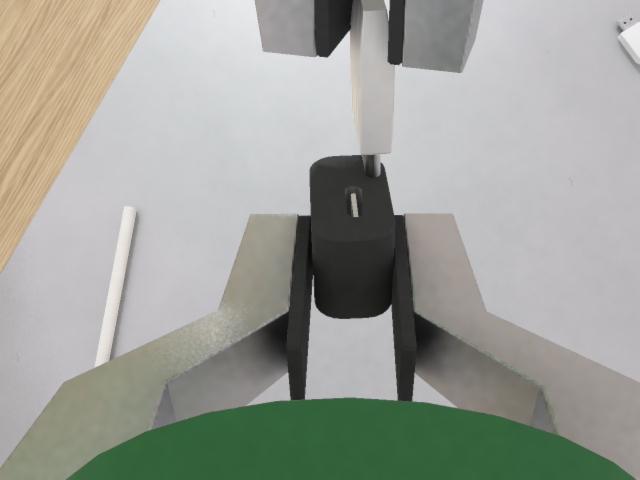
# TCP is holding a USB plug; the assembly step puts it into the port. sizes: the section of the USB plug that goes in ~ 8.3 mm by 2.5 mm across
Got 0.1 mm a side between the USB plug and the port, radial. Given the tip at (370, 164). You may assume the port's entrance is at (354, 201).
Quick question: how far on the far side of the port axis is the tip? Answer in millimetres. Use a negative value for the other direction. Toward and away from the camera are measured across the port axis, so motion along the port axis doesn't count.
10.4

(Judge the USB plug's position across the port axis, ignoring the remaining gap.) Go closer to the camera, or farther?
Closer.

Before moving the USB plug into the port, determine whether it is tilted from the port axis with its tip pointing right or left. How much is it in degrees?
0.8° right

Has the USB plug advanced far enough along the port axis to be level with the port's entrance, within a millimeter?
yes

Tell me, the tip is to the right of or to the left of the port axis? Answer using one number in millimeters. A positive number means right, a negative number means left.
2.6

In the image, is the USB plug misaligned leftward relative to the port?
No

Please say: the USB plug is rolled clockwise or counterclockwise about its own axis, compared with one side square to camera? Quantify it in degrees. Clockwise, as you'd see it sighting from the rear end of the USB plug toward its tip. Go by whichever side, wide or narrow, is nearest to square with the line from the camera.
6.7° counterclockwise

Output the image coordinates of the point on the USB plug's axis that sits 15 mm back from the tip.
(371, 85)

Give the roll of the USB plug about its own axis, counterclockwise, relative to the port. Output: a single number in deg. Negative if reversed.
1.6

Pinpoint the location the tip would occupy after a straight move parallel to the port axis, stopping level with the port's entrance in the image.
(370, 166)

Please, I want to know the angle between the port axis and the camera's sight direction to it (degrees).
55.3

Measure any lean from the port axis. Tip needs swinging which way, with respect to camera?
Toward the camera.

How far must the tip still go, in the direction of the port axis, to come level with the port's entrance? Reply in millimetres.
0.5 mm

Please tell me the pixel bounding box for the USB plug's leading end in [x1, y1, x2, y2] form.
[361, 149, 380, 179]

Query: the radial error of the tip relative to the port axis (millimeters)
10.7
